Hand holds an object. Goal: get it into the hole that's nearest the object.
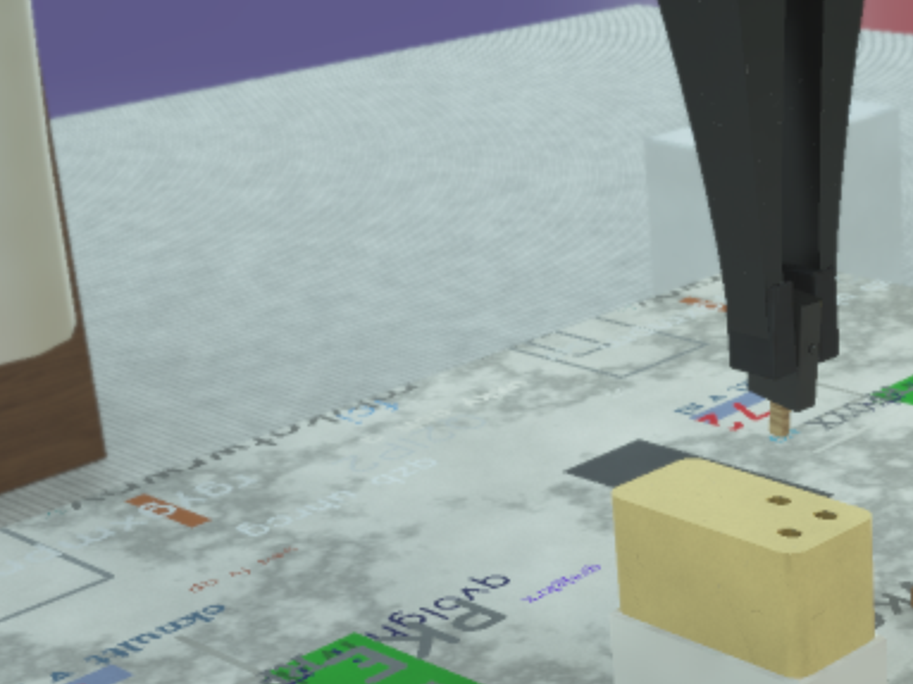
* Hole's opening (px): (789, 532)
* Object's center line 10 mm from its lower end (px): (781, 389)
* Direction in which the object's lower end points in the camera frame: [-0.07, 0.90, 0.42]
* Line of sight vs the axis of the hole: 66 degrees
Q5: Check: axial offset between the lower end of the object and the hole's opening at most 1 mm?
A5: No
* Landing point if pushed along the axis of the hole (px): (783, 529)
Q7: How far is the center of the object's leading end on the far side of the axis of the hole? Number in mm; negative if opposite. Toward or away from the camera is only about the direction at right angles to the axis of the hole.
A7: 2
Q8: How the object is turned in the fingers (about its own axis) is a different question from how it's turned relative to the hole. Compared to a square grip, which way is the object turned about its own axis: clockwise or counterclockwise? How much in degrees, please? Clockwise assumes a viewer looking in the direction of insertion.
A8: Unclear from this view: somewhere between 10 degrees clockwise and 37 degrees counterclockwise. A closer look or another angle would help.
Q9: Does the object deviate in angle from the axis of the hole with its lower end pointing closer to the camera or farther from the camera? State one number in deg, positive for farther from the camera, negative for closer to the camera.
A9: 5
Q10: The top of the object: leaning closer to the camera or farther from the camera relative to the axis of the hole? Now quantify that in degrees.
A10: 5 degrees closer
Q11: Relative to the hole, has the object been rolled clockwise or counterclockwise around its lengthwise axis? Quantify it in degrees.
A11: Can't tell exactly from this view: probably between 9 degrees clockwise and 39 degrees counterclockwise. I'd look again from closer, or from another side.
